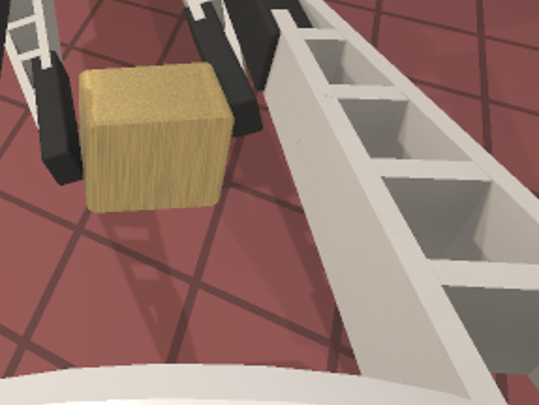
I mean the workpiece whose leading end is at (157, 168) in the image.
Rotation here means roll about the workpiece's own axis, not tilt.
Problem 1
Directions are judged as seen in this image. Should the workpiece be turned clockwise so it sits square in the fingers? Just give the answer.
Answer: no

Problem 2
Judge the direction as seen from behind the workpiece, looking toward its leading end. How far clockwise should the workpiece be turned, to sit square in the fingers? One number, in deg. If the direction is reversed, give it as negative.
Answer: +18
